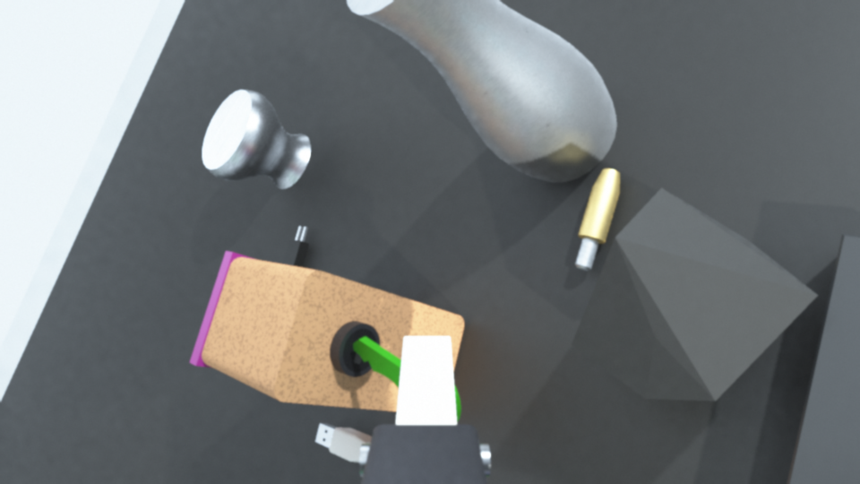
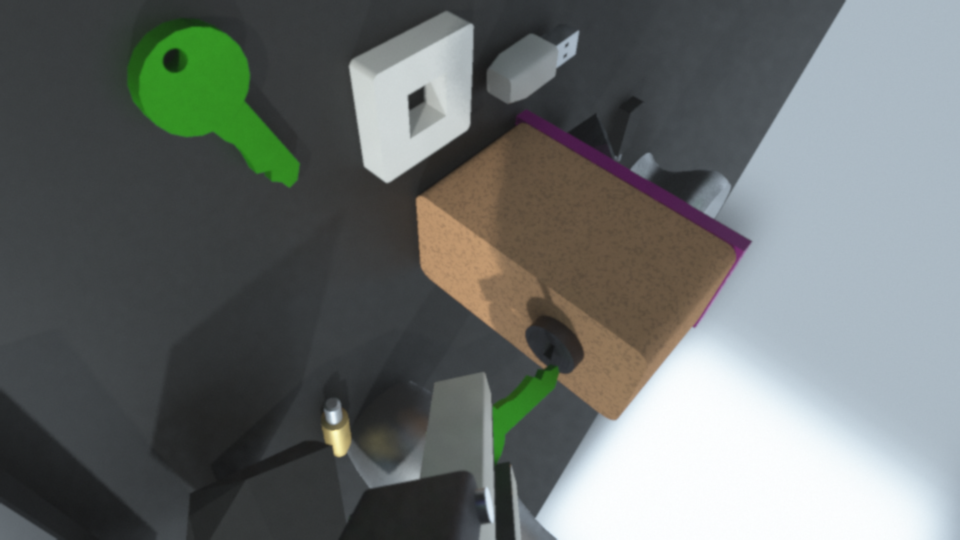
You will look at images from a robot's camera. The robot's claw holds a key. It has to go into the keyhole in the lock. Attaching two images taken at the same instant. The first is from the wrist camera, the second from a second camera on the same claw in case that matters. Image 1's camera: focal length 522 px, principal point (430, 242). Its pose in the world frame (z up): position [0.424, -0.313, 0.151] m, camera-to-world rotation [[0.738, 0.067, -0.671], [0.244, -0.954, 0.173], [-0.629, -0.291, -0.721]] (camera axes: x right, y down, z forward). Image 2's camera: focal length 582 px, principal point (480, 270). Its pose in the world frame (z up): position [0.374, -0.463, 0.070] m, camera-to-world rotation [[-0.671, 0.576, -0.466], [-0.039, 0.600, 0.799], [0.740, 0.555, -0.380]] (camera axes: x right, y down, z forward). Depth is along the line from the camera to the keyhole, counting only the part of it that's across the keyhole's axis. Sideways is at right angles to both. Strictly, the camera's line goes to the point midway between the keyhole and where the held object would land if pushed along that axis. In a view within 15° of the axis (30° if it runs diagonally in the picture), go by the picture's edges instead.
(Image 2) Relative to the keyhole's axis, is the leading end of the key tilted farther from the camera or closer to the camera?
farther

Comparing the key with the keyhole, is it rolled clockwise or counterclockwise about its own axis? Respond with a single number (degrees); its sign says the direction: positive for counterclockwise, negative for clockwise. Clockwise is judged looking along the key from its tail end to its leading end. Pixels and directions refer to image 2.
33

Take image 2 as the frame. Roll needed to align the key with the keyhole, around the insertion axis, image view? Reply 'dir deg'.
cw 33

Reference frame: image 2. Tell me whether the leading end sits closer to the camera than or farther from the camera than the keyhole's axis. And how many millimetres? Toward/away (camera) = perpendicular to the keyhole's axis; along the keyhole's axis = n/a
farther, 0.5 mm

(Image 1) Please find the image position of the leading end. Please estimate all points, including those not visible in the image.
(356, 345)

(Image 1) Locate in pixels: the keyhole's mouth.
(360, 350)

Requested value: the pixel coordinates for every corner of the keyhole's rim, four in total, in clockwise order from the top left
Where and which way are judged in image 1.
(360, 336), (367, 338), (360, 363), (353, 362)

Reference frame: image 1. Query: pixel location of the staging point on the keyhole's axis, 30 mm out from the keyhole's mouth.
(430, 372)

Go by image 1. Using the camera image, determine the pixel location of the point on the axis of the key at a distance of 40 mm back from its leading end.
(449, 408)

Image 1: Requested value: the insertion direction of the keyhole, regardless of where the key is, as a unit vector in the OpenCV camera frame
[-0.74, -0.07, 0.67]

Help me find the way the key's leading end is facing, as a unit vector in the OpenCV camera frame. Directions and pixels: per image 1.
[-0.69, -0.27, 0.67]

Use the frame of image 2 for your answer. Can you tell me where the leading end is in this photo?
(554, 368)

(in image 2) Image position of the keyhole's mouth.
(548, 350)

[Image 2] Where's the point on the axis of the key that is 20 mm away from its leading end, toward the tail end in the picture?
(508, 410)

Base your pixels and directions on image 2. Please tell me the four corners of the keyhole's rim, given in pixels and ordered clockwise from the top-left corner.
(546, 339), (555, 346), (550, 360), (542, 354)

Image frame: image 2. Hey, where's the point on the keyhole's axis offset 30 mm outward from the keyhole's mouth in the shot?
(475, 426)

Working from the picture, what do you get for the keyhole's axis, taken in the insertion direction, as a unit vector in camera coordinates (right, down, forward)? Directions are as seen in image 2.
[0.67, -0.58, 0.47]

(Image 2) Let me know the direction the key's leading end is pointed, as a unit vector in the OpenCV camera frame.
[0.67, -0.43, 0.61]

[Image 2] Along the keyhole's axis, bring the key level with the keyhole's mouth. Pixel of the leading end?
(560, 362)

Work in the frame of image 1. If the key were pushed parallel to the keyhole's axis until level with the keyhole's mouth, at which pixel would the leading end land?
(351, 343)

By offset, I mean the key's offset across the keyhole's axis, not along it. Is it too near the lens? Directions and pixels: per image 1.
Yes
